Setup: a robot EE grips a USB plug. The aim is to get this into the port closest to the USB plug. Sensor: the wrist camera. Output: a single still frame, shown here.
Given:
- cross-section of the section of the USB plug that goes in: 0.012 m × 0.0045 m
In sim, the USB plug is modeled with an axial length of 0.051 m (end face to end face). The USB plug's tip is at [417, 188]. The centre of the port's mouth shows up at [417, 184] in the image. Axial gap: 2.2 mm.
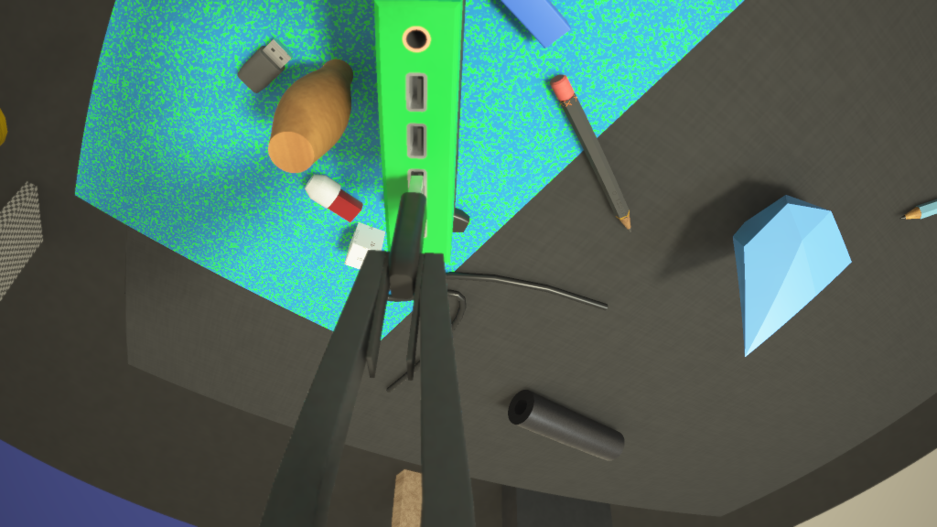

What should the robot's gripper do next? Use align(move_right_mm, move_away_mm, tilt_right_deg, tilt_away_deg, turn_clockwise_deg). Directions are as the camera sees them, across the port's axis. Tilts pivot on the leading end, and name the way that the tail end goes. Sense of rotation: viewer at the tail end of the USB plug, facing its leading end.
align(-0.2, -0.1, 0, 0, 0)

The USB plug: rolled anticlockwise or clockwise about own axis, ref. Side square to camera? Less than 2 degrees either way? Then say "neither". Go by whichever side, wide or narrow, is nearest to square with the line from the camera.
anticlockwise
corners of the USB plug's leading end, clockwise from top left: [411, 175], [423, 175], [423, 201], [411, 200]
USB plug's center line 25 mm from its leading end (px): [410, 230]
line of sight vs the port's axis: 35.5 degrees
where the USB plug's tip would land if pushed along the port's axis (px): [417, 185]
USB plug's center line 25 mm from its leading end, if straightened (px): [410, 230]
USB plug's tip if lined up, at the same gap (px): [416, 188]
